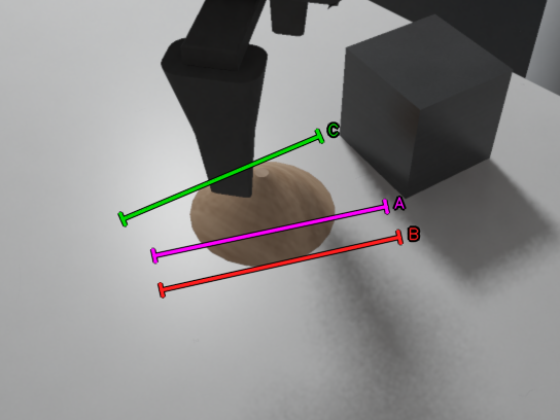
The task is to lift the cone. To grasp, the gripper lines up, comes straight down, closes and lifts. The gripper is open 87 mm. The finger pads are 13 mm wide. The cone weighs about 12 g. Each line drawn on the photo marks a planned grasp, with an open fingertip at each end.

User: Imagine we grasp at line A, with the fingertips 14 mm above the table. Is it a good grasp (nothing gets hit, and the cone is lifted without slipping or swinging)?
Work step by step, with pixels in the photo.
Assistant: Open fingertips: (154, 255) and (386, 206)
Way in: clear.
Between the pads: nothing. They close 4 mm short of it.
Answer: No.
